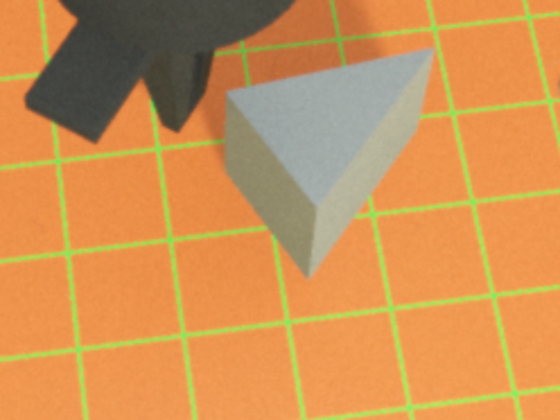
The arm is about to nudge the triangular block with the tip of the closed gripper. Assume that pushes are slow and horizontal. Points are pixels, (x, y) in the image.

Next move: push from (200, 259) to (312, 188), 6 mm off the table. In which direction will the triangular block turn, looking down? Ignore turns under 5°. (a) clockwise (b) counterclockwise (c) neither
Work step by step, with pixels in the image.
In the image, it goes mostly right.
The center of mass is at (321, 155). Projected to the push's height, it's at (318, 182).
The push's line passes through the center of mass.
Pushing right, through the center of mass, slides it with almost no turn.
Answer: c
